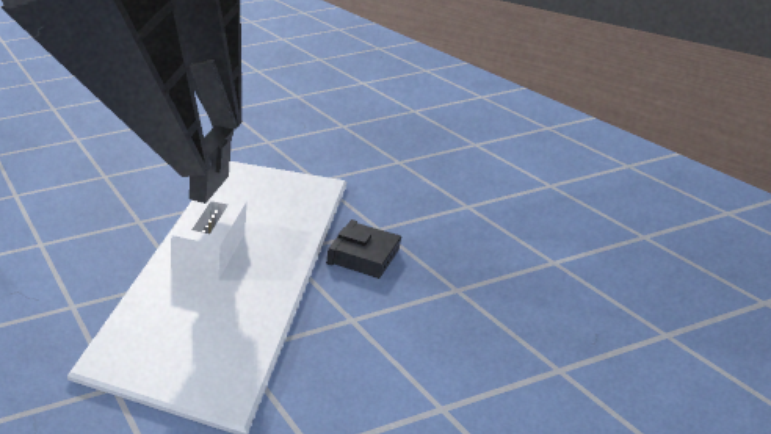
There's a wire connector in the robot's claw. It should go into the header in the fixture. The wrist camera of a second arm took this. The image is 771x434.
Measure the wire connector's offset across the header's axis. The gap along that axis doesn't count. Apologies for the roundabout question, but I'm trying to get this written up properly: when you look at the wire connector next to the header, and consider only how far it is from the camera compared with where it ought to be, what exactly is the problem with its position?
It's too far from the camera
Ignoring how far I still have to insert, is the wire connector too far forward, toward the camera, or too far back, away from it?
It's too far back.
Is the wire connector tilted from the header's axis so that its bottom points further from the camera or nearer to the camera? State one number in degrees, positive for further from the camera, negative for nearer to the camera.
+1
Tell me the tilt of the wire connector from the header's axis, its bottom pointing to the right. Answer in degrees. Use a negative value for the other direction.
-1
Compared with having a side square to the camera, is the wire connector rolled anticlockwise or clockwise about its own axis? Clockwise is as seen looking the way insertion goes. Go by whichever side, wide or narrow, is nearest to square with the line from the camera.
clockwise
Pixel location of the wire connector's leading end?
(209, 188)
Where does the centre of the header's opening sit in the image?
(210, 217)
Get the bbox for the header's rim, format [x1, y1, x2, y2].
[191, 201, 228, 234]
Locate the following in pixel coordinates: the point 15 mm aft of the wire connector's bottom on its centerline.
(211, 144)
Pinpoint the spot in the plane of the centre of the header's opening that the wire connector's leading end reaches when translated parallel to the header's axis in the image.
(208, 213)
